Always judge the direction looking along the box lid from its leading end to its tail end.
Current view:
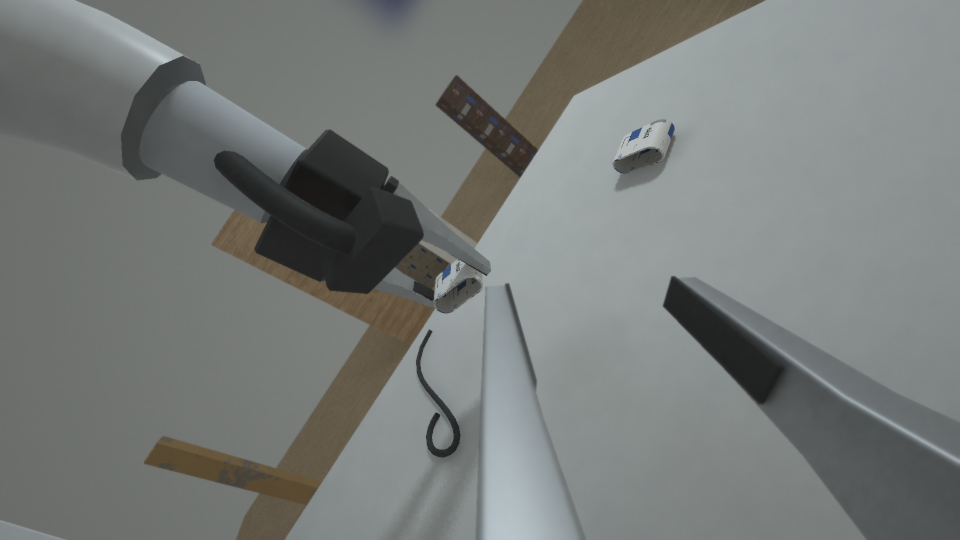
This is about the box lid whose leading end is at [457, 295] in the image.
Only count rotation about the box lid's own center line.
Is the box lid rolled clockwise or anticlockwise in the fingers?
clockwise
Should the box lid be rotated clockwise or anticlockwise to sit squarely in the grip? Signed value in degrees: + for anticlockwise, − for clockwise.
+7
